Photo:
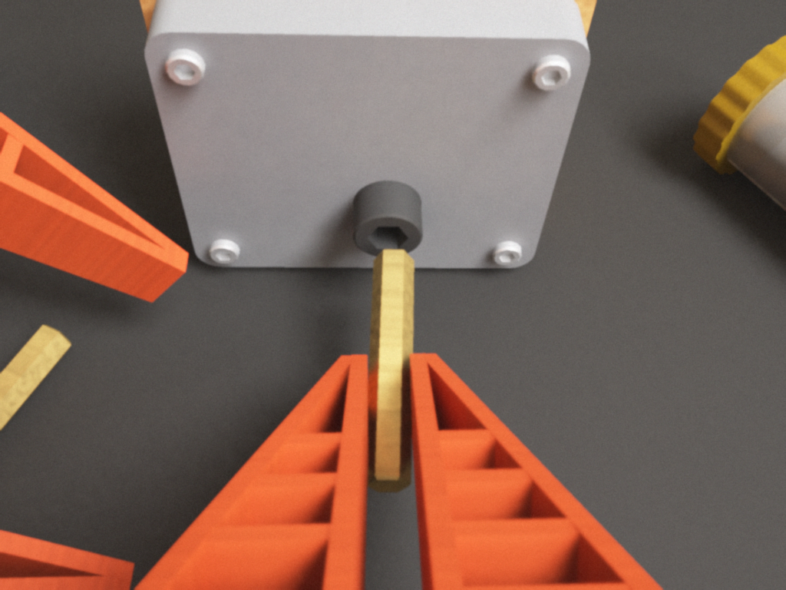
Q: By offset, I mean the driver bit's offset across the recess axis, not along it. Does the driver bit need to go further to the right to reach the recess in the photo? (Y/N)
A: N
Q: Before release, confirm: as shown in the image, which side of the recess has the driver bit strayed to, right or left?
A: Right
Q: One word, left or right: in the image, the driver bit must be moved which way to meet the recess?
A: left
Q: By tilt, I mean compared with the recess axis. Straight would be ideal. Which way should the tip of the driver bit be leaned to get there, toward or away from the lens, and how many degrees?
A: Away from the lens, 2°
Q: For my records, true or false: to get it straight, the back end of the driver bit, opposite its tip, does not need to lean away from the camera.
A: True
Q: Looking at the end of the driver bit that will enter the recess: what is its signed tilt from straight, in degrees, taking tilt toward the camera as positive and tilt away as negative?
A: 2°
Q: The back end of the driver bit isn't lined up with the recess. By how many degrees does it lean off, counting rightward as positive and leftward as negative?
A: -3°
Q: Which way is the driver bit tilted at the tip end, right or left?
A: Right
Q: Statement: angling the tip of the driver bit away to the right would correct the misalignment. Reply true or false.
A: false
